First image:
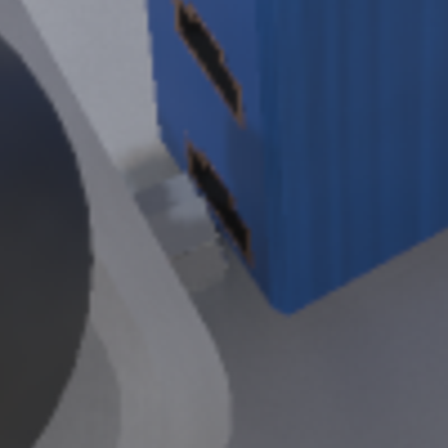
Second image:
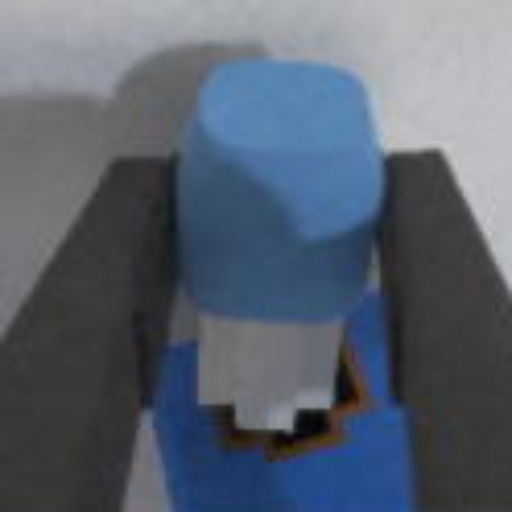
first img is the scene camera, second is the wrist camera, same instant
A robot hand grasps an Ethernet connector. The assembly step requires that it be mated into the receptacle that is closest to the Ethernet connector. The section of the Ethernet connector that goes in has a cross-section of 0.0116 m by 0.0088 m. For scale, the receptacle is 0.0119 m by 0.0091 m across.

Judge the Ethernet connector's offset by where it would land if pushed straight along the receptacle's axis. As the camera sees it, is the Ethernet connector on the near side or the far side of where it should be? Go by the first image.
the near side
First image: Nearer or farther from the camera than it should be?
nearer
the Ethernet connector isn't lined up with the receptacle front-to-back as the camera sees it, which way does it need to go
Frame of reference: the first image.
back, away from the camera
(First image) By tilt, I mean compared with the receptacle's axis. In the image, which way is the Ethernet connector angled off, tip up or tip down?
Tip down
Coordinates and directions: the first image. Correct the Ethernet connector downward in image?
No
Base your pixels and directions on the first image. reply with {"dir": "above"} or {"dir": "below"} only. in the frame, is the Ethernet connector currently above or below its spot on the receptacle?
{"dir": "below"}
